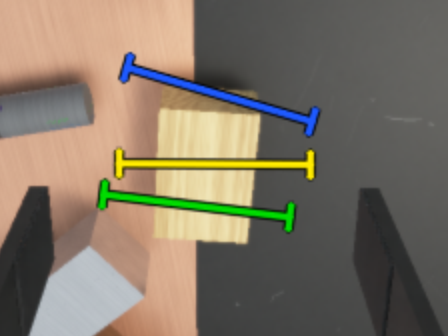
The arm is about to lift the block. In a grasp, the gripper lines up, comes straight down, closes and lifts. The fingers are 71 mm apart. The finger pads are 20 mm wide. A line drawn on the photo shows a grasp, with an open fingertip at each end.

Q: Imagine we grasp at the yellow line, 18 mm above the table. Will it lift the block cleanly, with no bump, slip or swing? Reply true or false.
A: true
